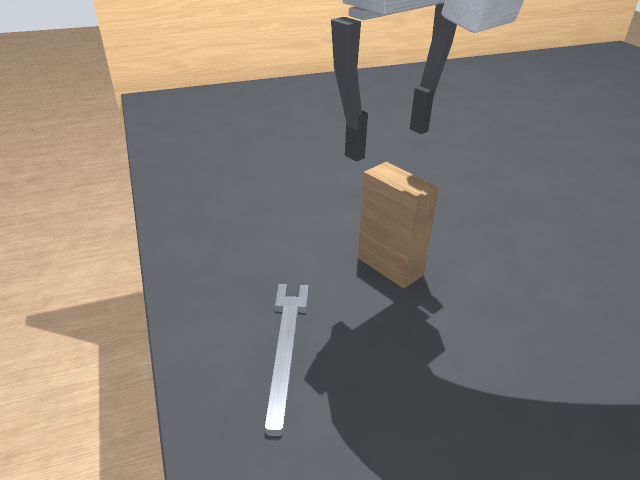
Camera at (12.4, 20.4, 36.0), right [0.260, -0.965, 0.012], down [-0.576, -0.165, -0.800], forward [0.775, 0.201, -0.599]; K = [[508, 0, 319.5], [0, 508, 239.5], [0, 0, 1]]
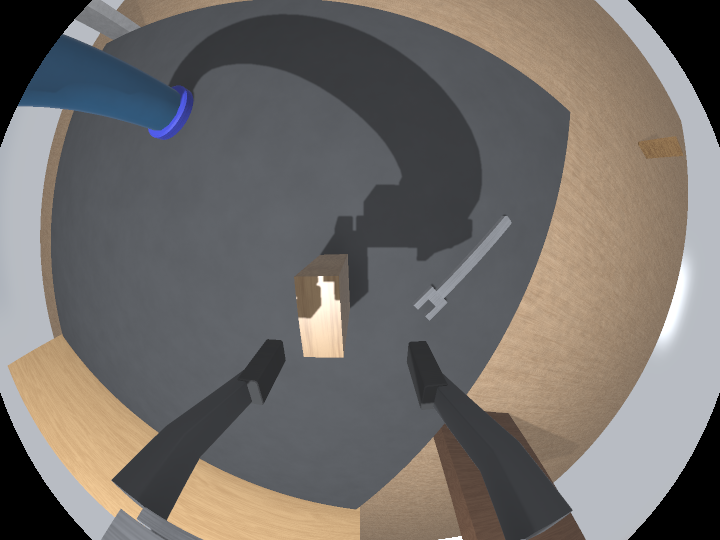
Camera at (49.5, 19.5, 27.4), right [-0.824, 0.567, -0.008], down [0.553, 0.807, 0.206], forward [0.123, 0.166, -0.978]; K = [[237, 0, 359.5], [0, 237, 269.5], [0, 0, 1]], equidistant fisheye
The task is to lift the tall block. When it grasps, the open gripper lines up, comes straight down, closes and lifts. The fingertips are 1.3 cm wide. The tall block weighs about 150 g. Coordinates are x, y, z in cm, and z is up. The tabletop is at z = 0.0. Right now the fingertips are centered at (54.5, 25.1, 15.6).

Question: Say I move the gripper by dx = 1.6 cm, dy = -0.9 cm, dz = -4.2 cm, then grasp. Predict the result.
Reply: The fingers miss it, and close on air.

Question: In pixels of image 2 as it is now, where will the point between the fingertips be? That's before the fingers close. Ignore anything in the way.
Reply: (324, 325)

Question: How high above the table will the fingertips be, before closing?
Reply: 11.4 cm
